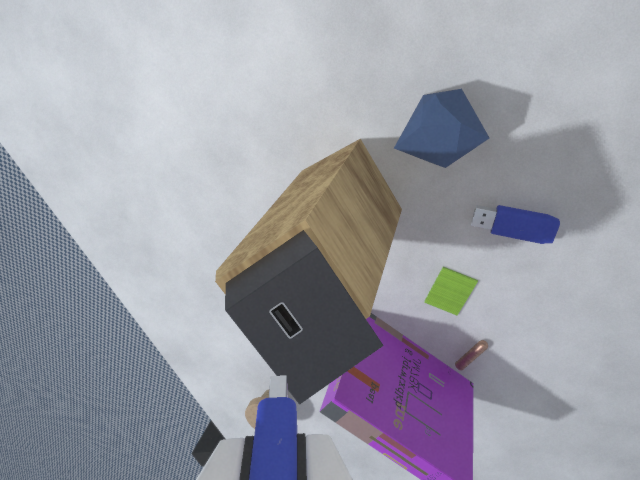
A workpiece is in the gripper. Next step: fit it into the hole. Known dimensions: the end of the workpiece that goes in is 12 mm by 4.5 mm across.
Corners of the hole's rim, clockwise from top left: (270, 311), (282, 303), (301, 329), (290, 337)
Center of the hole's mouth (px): (286, 320)
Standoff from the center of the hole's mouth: 34.4 mm
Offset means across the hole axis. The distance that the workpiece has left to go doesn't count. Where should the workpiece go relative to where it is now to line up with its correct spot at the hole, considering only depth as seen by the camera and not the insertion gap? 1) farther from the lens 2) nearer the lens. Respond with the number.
2
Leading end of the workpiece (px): (279, 393)
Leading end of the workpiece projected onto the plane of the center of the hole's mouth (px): (268, 340)
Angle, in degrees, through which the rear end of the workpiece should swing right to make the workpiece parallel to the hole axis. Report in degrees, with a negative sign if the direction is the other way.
+9
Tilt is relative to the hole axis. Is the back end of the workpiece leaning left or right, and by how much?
Left, 9°
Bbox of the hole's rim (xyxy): [270, 303, 301, 337]
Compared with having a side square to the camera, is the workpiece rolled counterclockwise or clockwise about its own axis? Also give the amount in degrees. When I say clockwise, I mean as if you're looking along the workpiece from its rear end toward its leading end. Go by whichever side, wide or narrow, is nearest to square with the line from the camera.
Counterclockwise, 5°
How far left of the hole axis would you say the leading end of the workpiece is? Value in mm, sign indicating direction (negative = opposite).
+7.6
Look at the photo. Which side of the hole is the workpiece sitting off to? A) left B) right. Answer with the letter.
A
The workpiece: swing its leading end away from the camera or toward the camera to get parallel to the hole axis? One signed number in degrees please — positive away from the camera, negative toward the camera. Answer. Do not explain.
+4
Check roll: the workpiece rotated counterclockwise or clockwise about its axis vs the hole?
Clockwise
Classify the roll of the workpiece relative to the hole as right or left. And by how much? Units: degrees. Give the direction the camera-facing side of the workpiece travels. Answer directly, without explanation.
Right, 31°
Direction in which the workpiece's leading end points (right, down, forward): [-0.05, -0.31, 0.95]
